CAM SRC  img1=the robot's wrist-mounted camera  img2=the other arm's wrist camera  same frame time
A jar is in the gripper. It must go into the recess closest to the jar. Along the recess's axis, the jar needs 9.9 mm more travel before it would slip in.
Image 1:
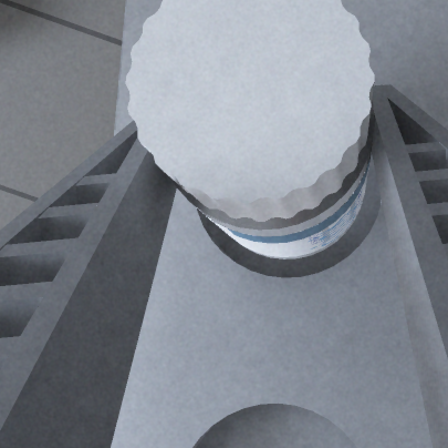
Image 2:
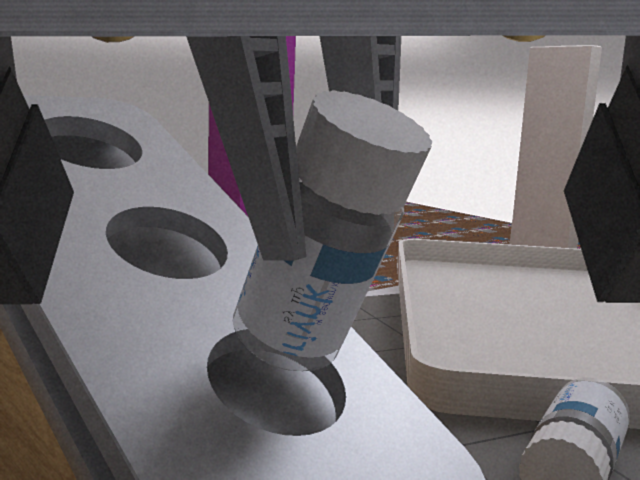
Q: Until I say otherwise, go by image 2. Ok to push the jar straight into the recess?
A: Yes. It's lined up and straight, so slide it straight in.
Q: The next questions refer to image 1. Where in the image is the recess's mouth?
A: x=288, y=181
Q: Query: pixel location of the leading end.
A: x=288, y=183
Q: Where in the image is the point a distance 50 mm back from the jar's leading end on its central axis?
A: x=249, y=79
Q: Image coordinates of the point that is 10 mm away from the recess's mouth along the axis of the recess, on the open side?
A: x=283, y=169
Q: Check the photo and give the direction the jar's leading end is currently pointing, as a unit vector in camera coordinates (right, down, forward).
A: [0.04, 0.20, 0.98]
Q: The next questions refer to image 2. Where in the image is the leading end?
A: x=284, y=337
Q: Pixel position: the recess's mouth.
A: x=278, y=377
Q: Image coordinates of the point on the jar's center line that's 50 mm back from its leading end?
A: x=373, y=120
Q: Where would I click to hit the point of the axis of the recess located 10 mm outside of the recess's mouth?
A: x=292, y=343
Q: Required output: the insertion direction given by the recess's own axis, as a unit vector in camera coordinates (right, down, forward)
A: [-0.33, 0.81, 0.49]
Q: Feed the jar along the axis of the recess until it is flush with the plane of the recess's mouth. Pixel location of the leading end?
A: x=269, y=372
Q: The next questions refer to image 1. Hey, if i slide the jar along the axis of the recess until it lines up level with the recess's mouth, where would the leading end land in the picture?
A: x=292, y=194
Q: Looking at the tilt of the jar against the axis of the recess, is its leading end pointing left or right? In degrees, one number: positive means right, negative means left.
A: -0.1
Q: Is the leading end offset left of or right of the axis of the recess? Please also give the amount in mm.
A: right, 0.7 mm
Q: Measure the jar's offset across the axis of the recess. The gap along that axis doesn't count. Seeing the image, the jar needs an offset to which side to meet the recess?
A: The left
